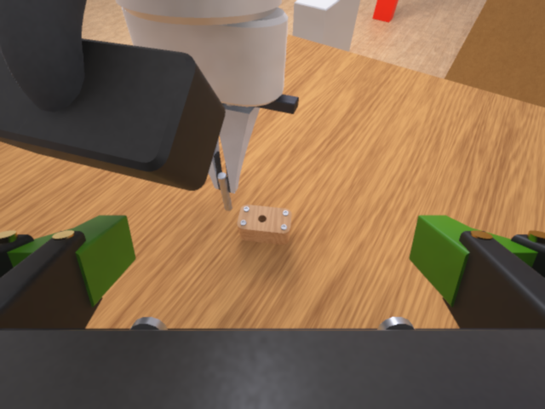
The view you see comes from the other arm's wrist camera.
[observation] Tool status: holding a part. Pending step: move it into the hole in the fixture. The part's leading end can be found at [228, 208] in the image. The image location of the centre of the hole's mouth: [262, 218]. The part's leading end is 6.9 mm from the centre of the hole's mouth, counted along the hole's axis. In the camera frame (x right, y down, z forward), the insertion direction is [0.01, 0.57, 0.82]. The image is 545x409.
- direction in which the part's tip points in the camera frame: [-0.02, 0.56, 0.83]

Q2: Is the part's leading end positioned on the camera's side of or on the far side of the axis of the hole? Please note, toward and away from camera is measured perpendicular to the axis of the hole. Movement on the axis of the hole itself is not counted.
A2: far side

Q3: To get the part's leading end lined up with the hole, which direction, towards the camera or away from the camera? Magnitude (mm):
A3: 12 mm towards
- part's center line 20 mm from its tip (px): [225, 194]
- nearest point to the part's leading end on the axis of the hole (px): [261, 214]

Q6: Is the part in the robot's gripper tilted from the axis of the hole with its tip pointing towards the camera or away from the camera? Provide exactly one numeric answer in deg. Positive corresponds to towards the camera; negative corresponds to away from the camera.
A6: -1
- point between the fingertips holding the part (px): [226, 189]
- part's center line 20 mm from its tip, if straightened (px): [224, 194]
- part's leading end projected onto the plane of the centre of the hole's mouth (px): [229, 212]
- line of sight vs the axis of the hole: 32°
